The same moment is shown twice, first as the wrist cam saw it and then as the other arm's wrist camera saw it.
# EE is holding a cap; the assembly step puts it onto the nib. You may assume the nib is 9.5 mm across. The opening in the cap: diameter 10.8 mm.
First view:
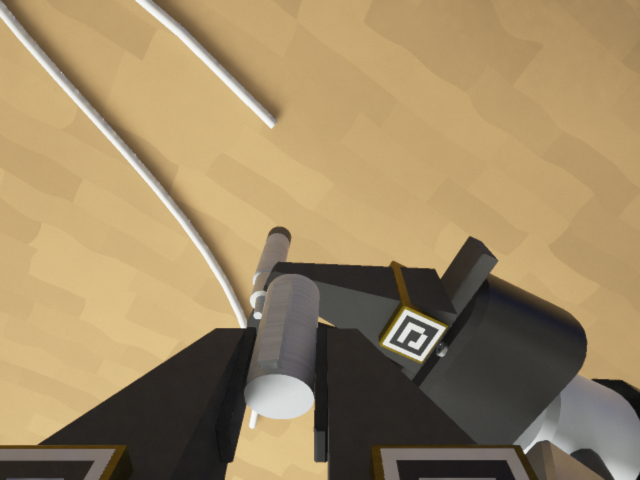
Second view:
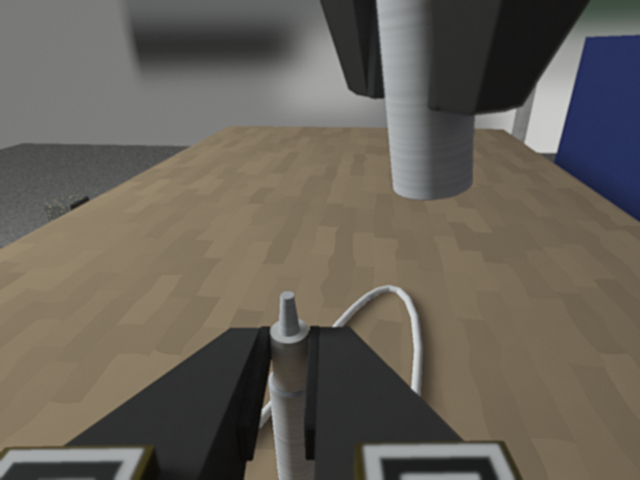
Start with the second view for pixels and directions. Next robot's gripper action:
Tilt the cap's rear end 9° to the right and 3° further from the camera, pivoting on its leading end. Shift the cap 27.6 mm to the left and 1.1 mm further from the camera. Then push it straight on.
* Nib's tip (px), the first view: x=257, y=315
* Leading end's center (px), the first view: x=293, y=294
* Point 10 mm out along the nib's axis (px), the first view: x=253, y=333
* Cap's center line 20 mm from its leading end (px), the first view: x=285, y=353
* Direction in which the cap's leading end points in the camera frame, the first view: [0.02, -0.53, 0.85]
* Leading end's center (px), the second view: x=432, y=185
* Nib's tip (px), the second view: x=287, y=294
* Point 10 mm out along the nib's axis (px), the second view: x=284, y=253
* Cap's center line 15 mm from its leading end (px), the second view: x=429, y=97
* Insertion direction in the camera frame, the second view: [0.01, 0.89, 0.45]
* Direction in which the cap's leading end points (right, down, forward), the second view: [0.16, 0.86, 0.48]
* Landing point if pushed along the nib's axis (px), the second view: x=418, y=302
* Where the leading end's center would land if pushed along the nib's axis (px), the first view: x=299, y=253
